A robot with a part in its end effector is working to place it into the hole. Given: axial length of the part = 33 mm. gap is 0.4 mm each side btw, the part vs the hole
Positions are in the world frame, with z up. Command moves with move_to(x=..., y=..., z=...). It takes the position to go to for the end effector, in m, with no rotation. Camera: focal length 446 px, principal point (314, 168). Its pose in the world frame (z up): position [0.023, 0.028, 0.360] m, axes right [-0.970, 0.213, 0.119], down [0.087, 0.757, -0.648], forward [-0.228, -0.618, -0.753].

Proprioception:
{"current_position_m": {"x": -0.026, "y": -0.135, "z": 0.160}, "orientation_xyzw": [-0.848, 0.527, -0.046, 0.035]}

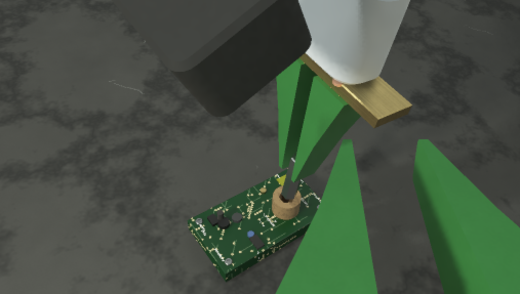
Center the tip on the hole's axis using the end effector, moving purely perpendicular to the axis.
move_to(x=-0.027, y=-0.141, z=0.160)
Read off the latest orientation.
[-0.848, 0.527, -0.046, 0.035]
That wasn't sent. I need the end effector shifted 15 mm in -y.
move_to(x=-0.026, y=-0.150, z=0.160)
